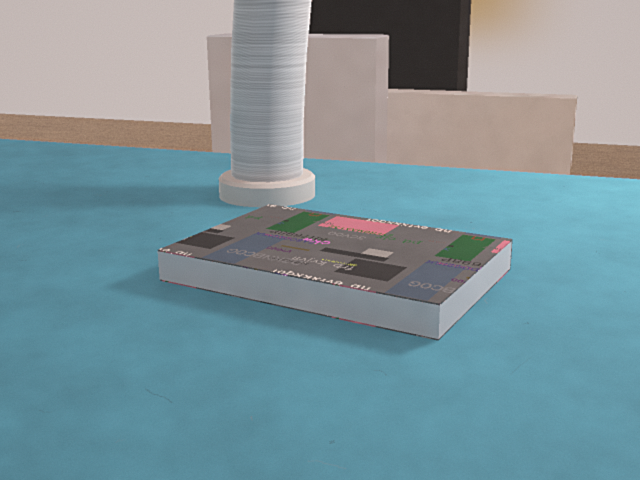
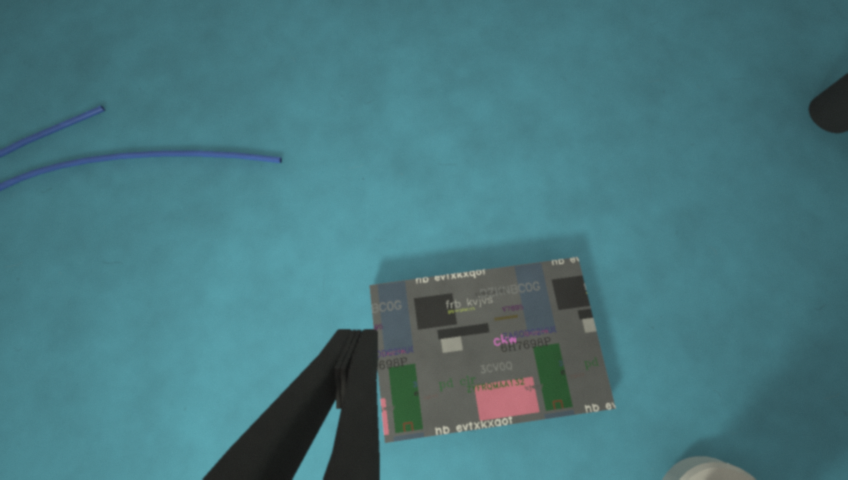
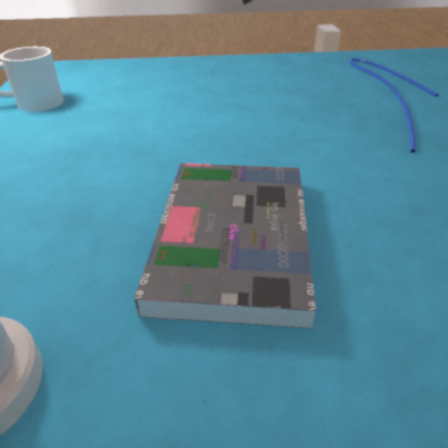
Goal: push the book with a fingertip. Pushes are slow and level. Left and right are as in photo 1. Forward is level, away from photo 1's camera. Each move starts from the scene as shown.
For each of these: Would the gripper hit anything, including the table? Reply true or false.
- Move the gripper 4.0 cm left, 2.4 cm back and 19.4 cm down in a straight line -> true
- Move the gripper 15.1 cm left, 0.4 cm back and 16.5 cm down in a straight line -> false
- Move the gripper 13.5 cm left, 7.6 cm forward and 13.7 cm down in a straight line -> false
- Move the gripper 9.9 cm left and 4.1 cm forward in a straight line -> false
